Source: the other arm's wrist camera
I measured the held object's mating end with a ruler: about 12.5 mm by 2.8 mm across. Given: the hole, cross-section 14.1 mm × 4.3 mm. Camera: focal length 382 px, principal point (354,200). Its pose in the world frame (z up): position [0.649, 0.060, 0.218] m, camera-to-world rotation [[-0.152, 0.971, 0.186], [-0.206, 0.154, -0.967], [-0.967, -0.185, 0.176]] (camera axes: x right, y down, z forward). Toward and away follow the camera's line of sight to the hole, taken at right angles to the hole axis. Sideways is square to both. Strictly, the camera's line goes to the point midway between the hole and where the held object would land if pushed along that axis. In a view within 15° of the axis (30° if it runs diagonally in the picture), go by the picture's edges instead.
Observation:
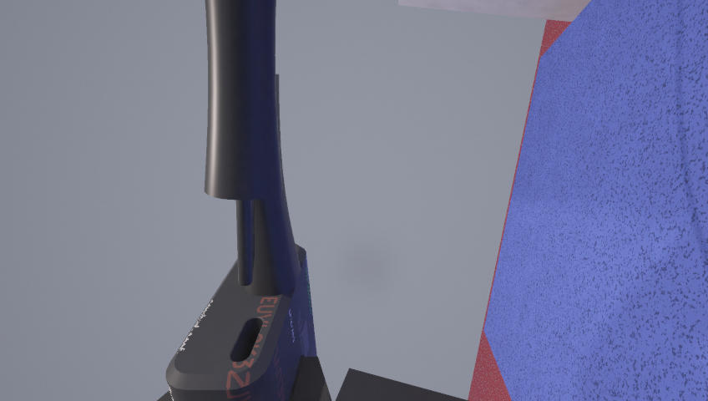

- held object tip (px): (246,270)
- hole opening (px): (247,337)
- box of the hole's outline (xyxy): [230, 317, 262, 360]
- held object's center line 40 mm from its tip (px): (243,76)
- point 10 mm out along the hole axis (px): (240,301)
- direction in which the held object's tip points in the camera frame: [-0.08, 0.93, 0.35]
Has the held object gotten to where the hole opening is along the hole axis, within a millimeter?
no
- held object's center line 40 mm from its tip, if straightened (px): (213,76)
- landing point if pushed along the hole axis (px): (257,330)
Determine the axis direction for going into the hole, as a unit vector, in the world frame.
[0.96, -0.23, -0.15]
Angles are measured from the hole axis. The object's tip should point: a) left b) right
b
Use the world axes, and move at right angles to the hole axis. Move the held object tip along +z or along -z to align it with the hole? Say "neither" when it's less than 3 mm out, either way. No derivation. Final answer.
neither
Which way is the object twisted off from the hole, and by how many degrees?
Counterclockwise, 14°
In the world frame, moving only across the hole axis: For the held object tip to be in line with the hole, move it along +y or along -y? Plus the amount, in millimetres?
+y, 2.4 mm
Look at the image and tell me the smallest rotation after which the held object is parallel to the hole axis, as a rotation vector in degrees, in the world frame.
[1, 7, -3]
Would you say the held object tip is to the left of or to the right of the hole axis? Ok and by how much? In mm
right, 2.4 mm
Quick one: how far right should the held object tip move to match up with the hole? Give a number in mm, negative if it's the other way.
-2.4
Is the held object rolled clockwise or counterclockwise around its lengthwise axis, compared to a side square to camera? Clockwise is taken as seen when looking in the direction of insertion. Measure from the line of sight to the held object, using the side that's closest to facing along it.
clockwise
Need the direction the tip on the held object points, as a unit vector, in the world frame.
[0.98, -0.18, -0.03]
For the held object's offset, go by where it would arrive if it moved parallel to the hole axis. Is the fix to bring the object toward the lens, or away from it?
Toward the lens, 1.4 mm.
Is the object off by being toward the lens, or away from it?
Away from the lens, 1.4 mm.
